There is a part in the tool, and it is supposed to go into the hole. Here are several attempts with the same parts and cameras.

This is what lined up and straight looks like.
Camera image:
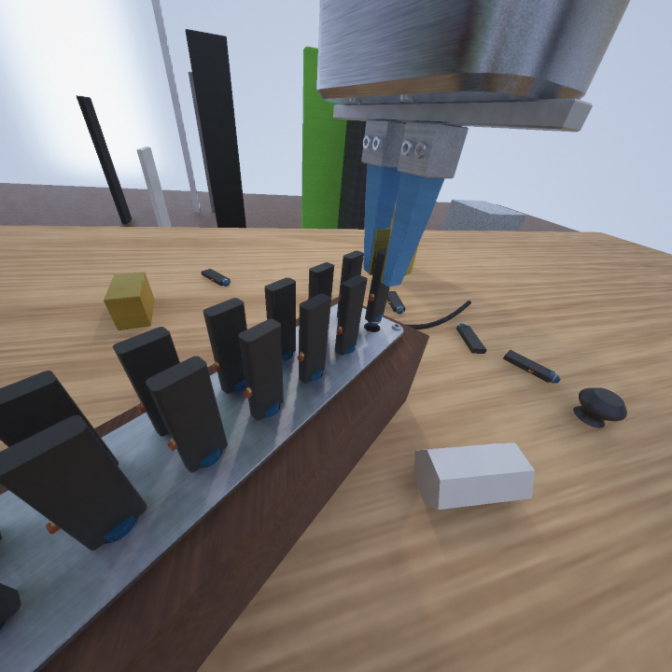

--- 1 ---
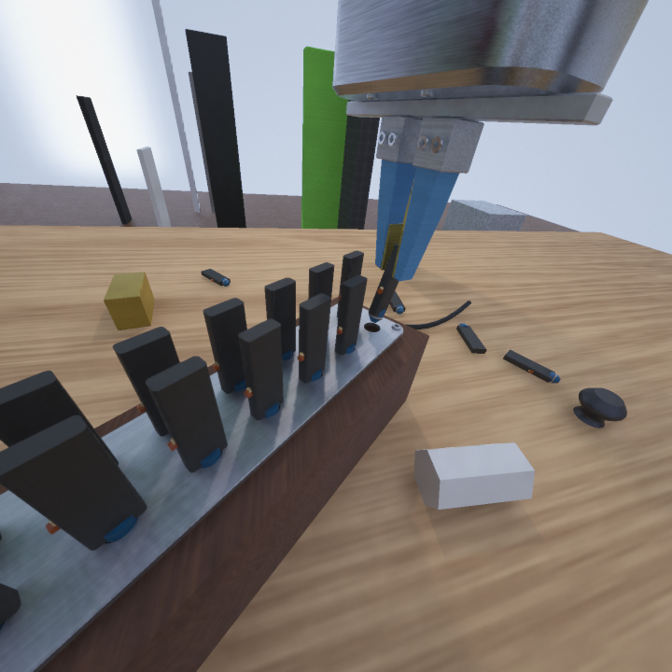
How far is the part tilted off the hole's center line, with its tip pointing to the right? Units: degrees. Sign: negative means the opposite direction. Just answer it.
-10.0

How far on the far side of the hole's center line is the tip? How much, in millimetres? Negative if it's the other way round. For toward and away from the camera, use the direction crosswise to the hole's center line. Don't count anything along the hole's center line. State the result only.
0.0

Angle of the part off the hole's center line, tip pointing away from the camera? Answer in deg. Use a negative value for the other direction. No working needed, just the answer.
-9.4

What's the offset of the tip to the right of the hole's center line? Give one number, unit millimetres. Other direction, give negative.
0.0

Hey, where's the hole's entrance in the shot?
[372, 327]

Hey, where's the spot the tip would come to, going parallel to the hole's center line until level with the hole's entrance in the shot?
[372, 327]

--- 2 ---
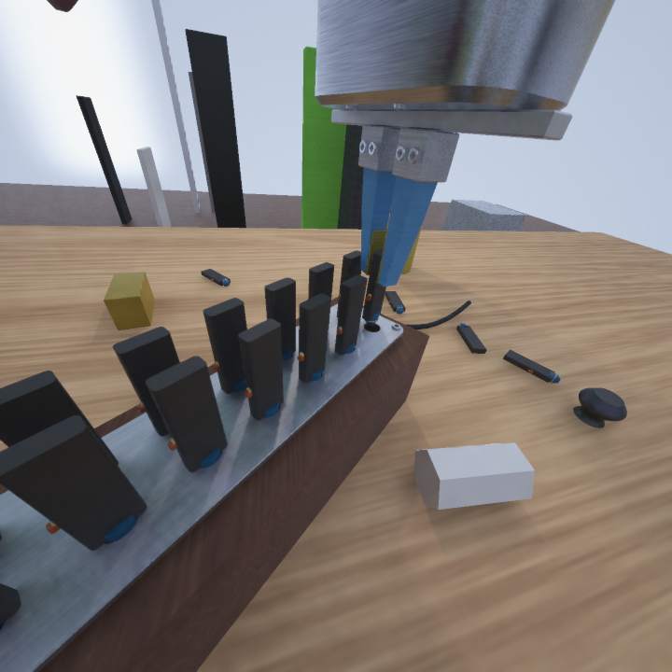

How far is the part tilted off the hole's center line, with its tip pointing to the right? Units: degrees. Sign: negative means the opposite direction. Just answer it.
0.0

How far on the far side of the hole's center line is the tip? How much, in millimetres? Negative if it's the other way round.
+3.9

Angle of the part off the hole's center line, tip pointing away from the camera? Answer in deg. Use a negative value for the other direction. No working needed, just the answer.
0.0

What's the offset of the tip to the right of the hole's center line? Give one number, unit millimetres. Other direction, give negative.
-1.9

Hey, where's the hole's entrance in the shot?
[372, 327]

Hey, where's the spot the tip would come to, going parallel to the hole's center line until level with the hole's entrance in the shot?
[369, 323]

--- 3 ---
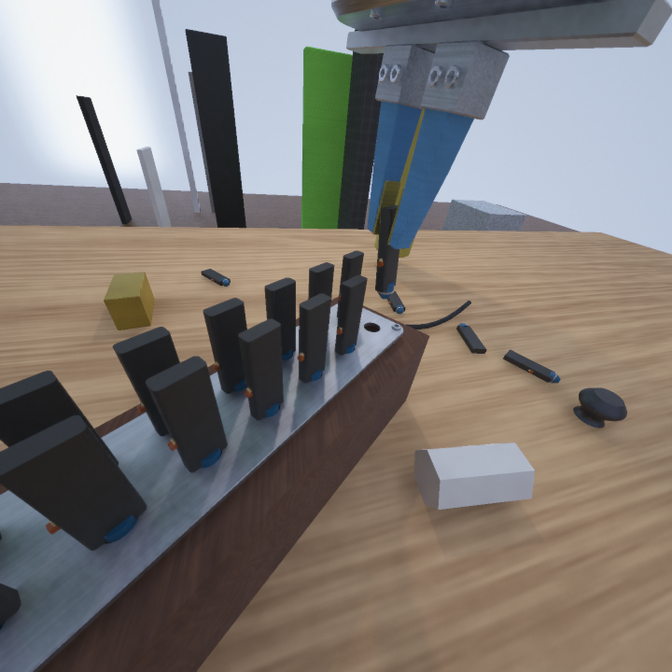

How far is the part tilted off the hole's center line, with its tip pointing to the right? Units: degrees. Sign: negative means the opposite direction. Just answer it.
+6.5

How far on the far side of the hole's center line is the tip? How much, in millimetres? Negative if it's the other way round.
-2.8

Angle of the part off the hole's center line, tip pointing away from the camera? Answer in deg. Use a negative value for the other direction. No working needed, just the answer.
-3.5

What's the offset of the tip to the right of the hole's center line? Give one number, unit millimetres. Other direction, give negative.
+3.7

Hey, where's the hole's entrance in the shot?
[372, 327]

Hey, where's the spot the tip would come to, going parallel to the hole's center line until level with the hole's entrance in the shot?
[377, 330]

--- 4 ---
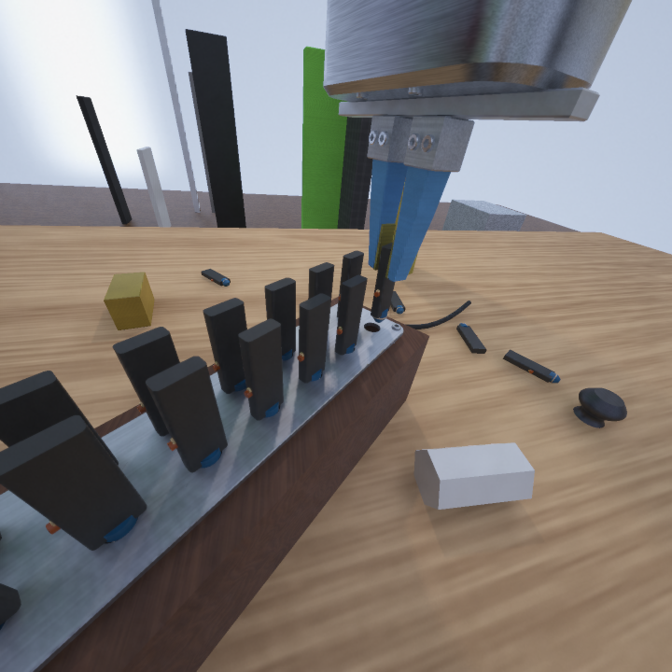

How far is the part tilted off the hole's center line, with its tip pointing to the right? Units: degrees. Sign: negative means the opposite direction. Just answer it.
+1.3

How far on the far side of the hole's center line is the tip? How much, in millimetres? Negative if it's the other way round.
+2.2

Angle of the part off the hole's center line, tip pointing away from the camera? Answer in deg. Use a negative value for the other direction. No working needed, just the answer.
-1.5

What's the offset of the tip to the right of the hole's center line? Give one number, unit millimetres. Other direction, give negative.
+3.1

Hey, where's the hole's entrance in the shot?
[372, 327]

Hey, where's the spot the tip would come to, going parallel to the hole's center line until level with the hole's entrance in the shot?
[377, 326]

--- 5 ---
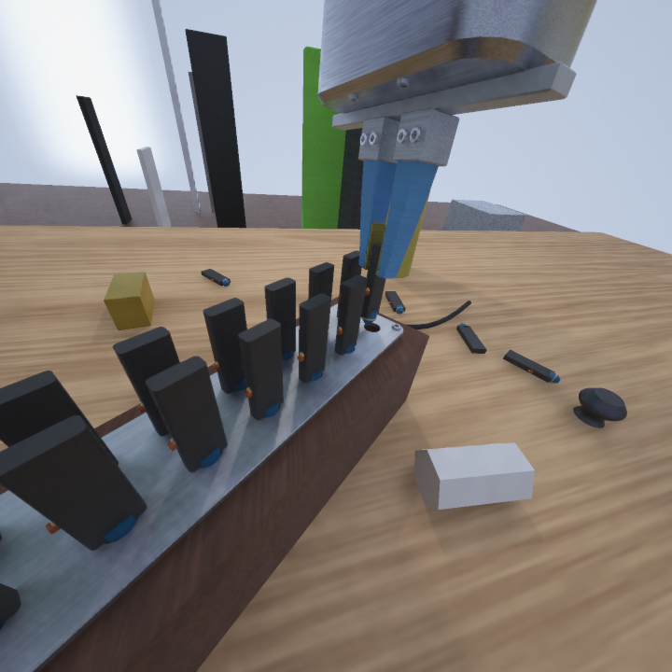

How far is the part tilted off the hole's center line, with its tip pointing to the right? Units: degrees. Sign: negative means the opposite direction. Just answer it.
-0.4

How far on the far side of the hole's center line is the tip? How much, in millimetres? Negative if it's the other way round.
-3.1

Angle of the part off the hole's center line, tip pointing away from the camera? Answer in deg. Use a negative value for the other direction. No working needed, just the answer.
-7.8

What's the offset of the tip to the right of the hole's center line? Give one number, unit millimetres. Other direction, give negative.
-3.4

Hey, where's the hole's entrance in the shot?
[372, 327]

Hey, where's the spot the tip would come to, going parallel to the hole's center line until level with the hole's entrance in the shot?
[366, 328]

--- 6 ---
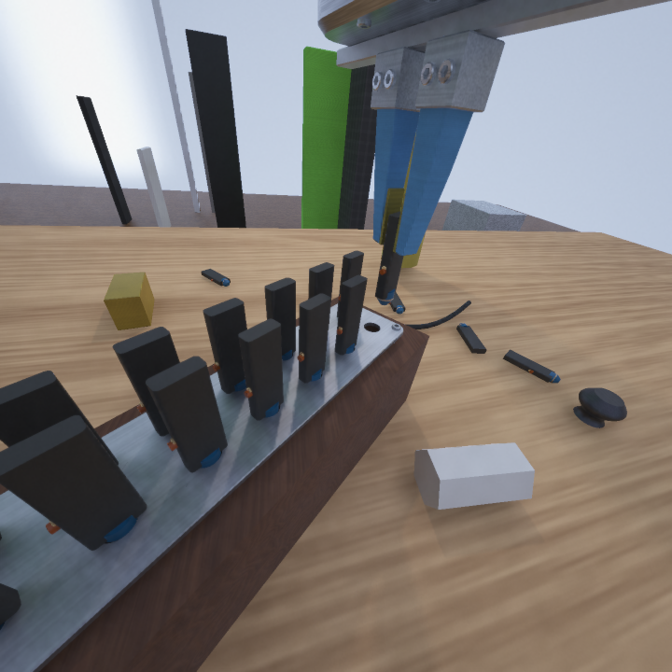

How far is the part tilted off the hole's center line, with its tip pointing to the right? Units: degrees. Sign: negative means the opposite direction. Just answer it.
+1.0

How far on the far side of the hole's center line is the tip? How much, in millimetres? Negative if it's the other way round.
-7.5

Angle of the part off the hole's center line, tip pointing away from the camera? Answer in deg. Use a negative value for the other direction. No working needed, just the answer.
+0.4

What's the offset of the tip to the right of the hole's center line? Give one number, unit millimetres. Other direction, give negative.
+3.8

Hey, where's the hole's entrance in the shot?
[372, 327]

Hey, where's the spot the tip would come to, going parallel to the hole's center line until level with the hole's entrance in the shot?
[376, 335]

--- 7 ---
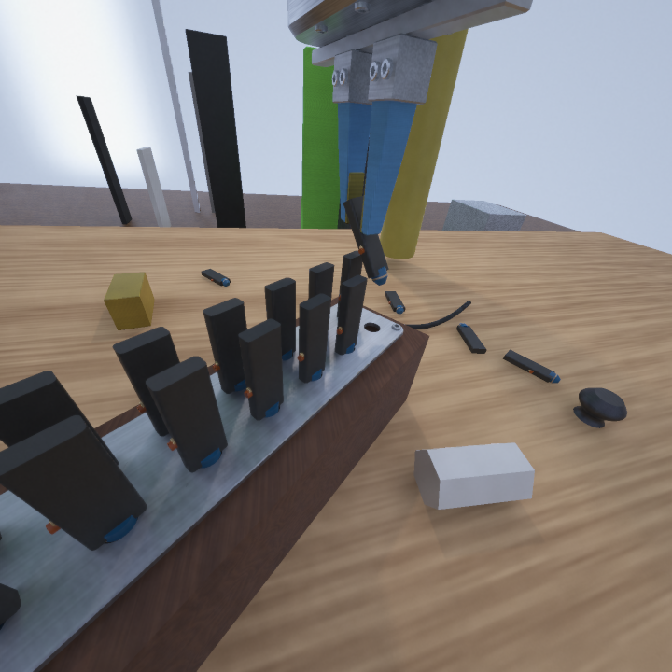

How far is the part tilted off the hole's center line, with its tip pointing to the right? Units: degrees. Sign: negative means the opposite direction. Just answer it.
+29.2

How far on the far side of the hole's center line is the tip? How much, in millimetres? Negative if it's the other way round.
+1.9

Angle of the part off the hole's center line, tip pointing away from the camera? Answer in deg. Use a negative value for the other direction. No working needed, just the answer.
-13.8

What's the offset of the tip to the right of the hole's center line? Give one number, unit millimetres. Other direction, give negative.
+0.7

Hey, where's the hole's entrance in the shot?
[372, 327]

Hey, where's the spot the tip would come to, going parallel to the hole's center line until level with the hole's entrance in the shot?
[373, 325]
